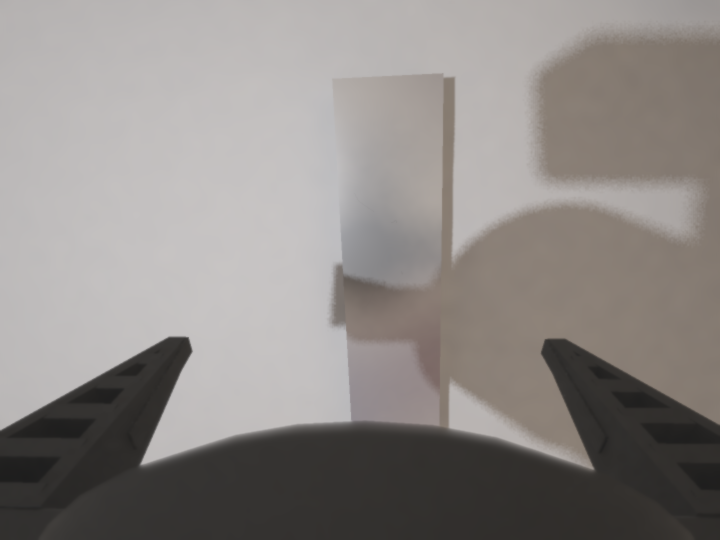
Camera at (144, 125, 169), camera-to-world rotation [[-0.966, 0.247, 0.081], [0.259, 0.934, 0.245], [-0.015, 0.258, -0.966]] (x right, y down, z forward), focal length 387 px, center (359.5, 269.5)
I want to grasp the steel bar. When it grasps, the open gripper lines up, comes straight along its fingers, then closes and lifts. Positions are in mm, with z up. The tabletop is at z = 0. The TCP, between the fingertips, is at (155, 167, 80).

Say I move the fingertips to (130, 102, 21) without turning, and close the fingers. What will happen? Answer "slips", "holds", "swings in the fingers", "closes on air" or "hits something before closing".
closes on air

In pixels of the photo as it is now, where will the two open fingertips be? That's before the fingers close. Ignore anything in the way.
(263, 91) and (513, 89)

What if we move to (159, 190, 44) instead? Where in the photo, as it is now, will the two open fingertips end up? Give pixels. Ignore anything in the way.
(248, 359) and (494, 361)

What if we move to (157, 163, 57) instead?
(213, 302) and (499, 303)

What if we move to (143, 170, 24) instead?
(286, 280) and (511, 281)

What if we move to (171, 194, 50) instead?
(214, 385) and (467, 386)

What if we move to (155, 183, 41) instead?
(254, 335) and (500, 336)

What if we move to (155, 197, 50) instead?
(261, 383) and (516, 385)

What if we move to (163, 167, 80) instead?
(160, 351) and (509, 353)
